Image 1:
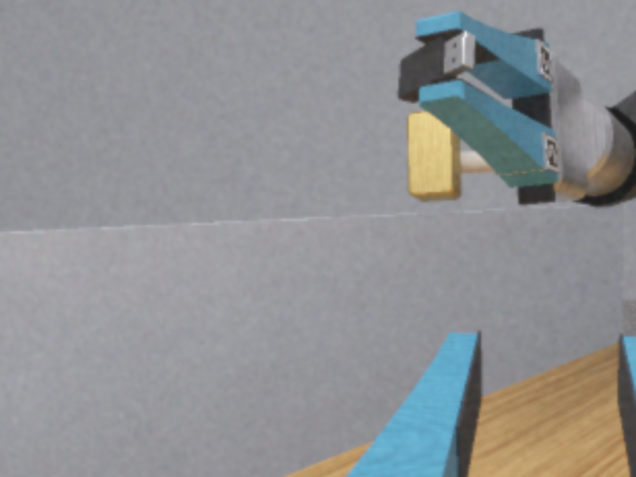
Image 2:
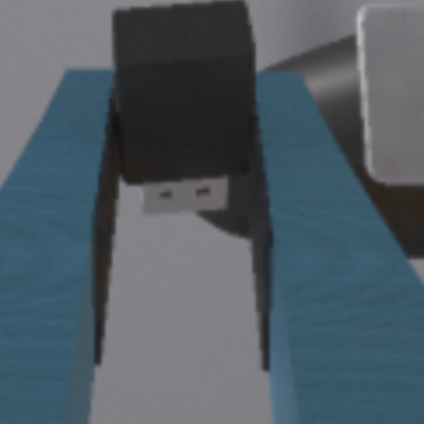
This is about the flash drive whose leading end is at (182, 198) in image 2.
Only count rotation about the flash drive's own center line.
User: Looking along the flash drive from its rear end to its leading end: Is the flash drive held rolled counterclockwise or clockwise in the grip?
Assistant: Counterclockwise
